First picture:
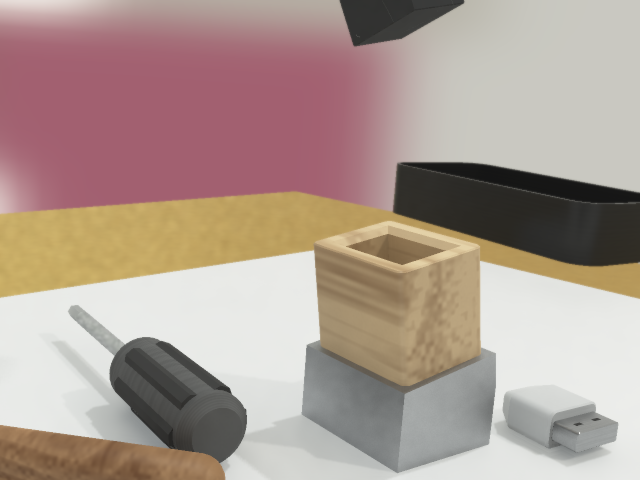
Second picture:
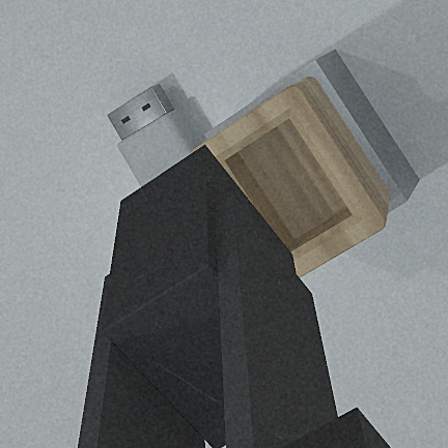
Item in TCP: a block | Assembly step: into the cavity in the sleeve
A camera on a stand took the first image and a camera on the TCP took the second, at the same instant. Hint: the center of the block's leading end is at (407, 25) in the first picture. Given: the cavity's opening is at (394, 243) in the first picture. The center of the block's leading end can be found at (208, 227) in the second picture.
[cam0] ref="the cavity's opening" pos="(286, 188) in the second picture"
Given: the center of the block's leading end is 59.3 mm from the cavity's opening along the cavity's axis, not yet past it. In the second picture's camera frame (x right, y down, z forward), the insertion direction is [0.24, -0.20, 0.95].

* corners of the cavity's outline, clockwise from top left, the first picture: (340, 241), (387, 227), (451, 245), (402, 261)
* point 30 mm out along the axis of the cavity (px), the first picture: (390, 137)
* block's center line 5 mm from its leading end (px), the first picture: (402, 6)
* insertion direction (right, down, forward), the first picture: [0.06, 0.95, 0.29]
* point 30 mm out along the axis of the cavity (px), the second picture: (265, 215)
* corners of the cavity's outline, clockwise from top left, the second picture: (222, 161), (288, 118), (352, 216), (284, 256)
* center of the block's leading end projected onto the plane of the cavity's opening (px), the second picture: (265, 171)
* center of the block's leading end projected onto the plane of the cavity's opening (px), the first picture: (414, 246)
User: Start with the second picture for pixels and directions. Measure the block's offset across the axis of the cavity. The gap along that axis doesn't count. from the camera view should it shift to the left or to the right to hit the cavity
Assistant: to the right
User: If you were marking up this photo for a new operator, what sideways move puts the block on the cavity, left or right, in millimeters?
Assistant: Right, 5.0 mm
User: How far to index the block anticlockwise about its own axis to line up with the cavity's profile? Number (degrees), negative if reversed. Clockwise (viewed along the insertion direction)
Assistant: 0
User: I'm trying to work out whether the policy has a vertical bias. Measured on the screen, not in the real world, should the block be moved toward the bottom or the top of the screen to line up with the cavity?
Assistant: Bottom
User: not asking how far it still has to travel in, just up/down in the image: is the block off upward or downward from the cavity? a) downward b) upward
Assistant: b
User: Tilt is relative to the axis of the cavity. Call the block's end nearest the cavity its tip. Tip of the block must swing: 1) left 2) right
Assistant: 2
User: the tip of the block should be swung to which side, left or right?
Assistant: right
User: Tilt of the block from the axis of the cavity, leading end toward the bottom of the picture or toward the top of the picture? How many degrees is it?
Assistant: 16 degrees up
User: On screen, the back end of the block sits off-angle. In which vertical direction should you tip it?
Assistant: Up
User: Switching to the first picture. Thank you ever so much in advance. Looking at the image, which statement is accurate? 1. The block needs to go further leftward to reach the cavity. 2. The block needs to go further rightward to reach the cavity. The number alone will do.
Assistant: 1
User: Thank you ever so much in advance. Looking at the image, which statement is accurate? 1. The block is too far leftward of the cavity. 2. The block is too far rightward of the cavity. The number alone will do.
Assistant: 2
